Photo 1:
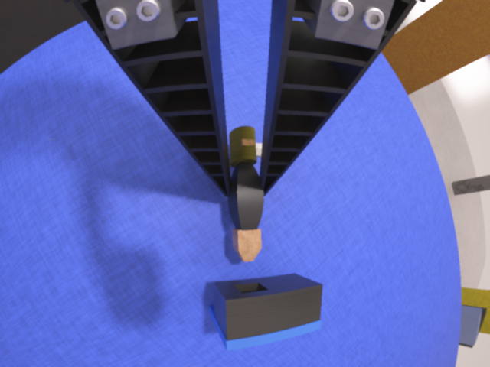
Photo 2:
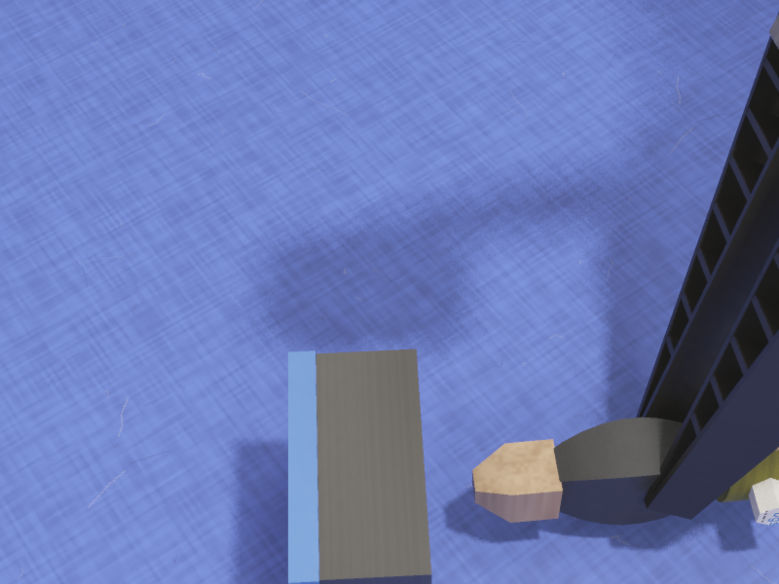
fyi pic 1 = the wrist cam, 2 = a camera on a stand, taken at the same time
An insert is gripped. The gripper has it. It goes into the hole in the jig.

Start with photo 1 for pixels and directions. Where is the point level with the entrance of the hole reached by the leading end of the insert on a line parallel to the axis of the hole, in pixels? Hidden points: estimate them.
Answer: (247, 279)

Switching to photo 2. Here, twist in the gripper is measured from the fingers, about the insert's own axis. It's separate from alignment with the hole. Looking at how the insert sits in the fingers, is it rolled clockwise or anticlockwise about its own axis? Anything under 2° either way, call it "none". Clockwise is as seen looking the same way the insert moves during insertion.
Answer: anticlockwise

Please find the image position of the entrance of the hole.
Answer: (420, 446)

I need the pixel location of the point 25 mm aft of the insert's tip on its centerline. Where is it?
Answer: (576, 477)

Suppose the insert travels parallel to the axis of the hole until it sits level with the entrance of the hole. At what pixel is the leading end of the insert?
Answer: (421, 488)

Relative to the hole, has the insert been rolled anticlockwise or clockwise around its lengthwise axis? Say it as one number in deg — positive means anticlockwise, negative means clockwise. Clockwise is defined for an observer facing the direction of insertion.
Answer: -1.6

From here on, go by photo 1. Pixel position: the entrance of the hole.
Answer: (250, 287)

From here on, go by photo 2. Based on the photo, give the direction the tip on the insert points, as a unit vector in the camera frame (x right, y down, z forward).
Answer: [-1.00, 0.09, -0.03]

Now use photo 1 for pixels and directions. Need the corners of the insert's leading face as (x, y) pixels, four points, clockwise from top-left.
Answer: (241, 260), (250, 259), (253, 261), (244, 262)

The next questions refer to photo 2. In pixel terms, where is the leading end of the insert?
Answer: (473, 486)

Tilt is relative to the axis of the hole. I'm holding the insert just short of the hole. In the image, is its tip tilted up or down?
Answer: Down

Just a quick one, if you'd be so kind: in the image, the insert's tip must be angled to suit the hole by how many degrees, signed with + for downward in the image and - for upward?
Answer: -2.3°

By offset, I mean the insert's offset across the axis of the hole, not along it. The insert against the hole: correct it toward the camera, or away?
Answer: toward the camera

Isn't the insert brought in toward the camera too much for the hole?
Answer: No

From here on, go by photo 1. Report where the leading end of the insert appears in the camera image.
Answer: (247, 260)

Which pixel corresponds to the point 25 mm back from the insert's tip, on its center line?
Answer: (245, 220)

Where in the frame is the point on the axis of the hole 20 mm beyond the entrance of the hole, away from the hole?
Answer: (250, 253)

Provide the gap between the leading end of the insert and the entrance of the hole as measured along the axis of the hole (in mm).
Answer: 13

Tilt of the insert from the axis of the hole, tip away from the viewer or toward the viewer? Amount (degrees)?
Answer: 1.1° away
